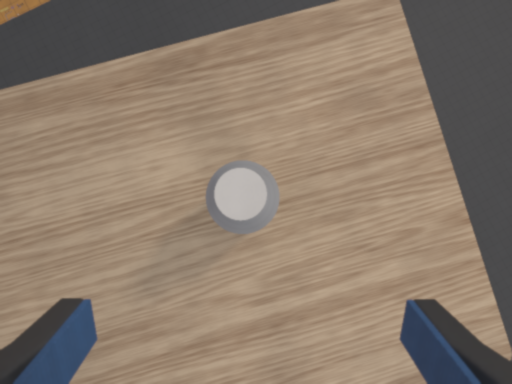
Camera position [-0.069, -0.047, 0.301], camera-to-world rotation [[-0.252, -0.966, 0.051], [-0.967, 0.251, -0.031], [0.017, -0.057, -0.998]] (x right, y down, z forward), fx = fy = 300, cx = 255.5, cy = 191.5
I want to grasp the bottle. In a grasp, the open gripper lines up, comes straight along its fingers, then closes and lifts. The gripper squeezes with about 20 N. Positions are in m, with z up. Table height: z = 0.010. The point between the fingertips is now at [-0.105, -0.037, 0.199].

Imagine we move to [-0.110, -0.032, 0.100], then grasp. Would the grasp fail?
Yes

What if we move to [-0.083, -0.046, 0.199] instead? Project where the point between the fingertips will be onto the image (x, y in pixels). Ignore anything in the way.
[259, 248]

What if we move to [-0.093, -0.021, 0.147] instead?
[213, 267]

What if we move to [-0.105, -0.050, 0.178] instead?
[282, 291]
